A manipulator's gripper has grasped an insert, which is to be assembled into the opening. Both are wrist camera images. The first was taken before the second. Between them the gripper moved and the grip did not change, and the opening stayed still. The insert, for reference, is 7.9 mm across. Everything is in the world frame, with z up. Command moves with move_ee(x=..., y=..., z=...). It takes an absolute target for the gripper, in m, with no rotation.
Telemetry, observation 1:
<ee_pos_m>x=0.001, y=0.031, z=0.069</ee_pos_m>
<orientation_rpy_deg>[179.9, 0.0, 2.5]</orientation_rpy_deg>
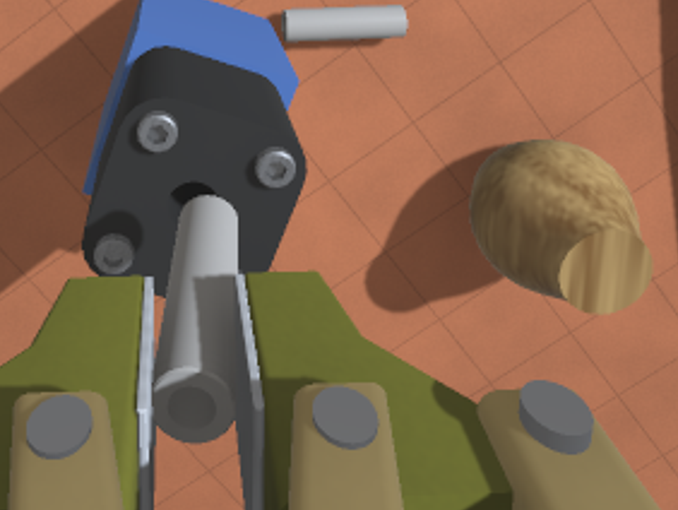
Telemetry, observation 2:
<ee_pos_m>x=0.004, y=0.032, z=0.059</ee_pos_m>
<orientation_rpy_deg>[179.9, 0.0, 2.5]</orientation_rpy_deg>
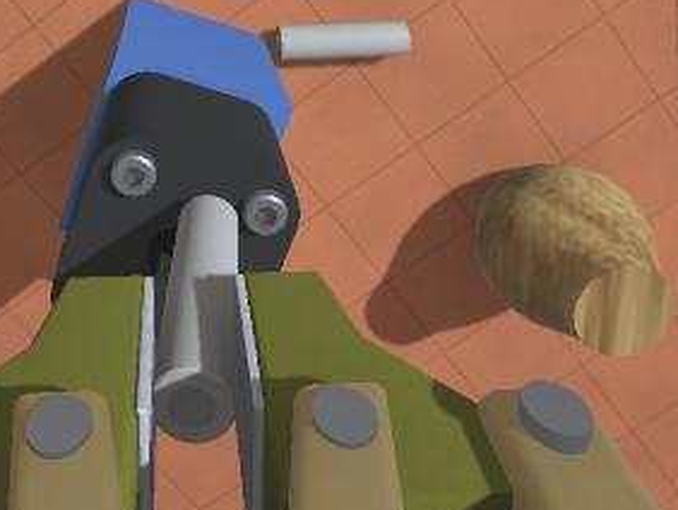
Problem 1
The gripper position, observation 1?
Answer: x=0.001, y=0.031, z=0.069

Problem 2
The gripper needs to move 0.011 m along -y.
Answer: move_ee(x=0.004, y=0.021, z=0.059)

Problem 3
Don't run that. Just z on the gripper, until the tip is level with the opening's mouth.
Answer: move_ee(x=0.004, y=0.032, z=0.056)
